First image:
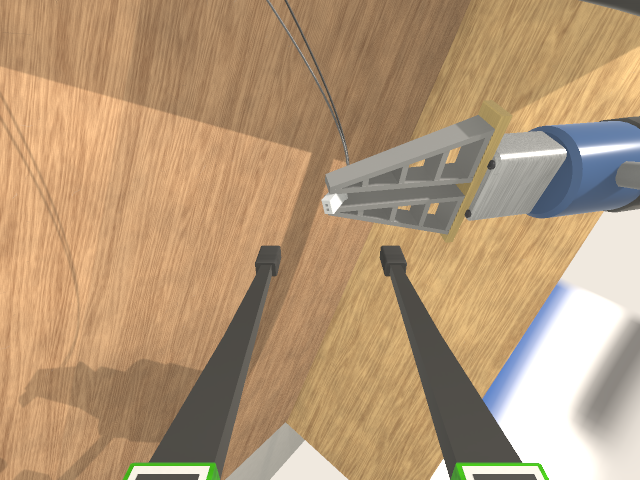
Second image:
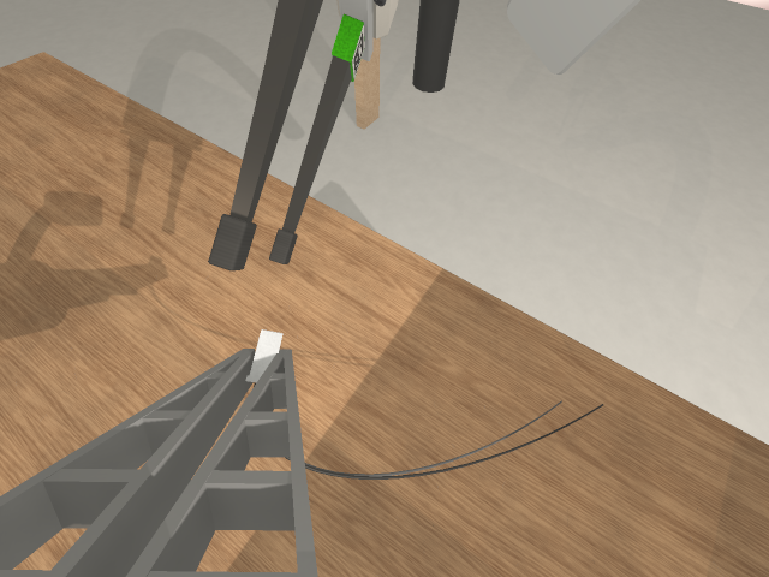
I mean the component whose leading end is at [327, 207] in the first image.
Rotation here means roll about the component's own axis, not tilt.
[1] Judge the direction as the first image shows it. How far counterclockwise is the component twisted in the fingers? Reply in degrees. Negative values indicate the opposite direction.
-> +19.8

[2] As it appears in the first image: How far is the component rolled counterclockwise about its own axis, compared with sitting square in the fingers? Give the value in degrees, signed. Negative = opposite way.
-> +19.8

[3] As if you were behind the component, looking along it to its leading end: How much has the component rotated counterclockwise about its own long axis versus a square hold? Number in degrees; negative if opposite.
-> -19.8

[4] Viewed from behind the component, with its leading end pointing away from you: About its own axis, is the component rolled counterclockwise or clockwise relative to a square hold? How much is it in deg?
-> clockwise, 19.8°
